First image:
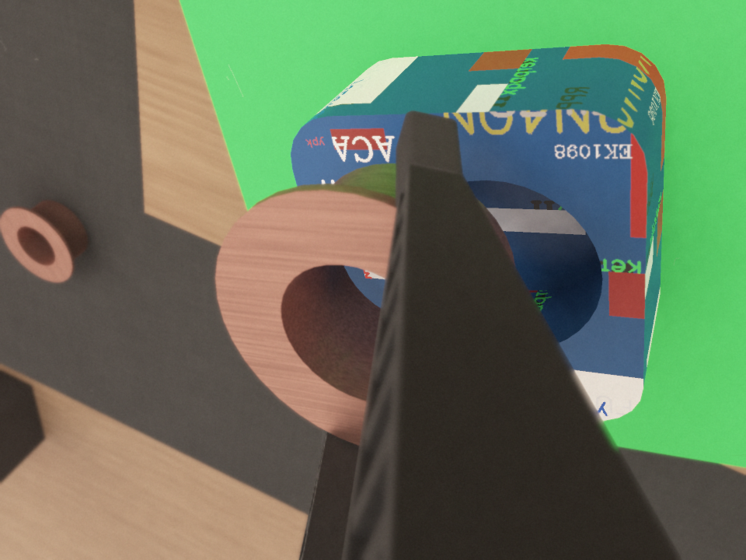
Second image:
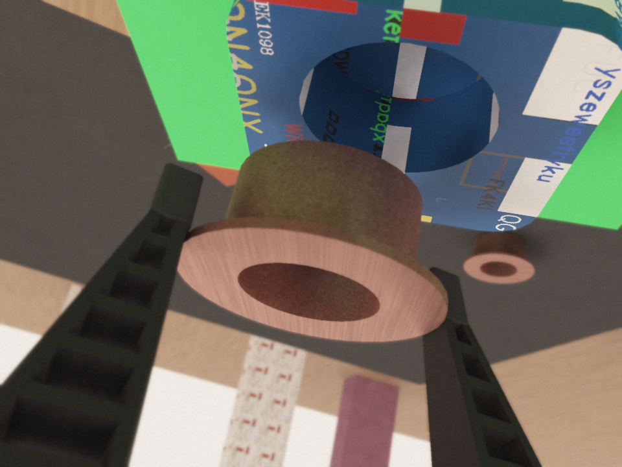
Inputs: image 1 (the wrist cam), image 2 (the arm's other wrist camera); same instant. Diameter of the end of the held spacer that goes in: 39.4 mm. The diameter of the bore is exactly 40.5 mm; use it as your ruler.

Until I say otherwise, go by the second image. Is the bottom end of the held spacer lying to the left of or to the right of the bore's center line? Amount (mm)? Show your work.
Leading end at (329,197), bore at (396,116)
Gap along the axis ≈ 14.7 mm
Pushed straight in, it lands at (341,141)
Its miss has a component of 49.3 px to the left
Scale that way ≈ 4.69 px/mm
Offset = 49.3 / 4.69 = 10.5 mm
Final answer: 10.5 mm left
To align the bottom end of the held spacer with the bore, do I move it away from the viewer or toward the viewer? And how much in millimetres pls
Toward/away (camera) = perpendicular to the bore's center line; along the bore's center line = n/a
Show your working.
The second image: leading end at (329,197), bore at (396,116)
The first image: leading end at (409,261), bore at (497,271)
Let g be the gap along the axis, d the offset away from the second image's camera, and s the offset to the right in the second image
s ≈ -10.5 mm
In the second image it looks 18.5 mm out along the axis: 0.78 g + 0.62 d + 0.03 s = 18.5
In the first image it looks -15.0 mm across the axis (right is positive): -0.92 d + 0.39 s = -15.0
Solving: g = 14.7 mm, d = 11.9 mm
Final answer: 11.9 mm toward
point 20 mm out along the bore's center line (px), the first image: (466,333)
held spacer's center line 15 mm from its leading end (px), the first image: (377,310)
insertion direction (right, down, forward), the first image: [0.39, -0.56, 0.72]
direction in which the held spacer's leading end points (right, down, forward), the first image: [0.39, -0.56, 0.72]
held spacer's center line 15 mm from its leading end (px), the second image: (315,260)
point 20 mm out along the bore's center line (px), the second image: (382,199)
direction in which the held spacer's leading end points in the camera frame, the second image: [0.20, -0.88, 0.44]
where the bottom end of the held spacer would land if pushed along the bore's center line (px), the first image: (435,220)
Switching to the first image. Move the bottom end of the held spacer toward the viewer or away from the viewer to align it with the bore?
away
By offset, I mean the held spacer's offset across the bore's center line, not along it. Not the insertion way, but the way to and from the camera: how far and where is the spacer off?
3.7 mm too close to the camera
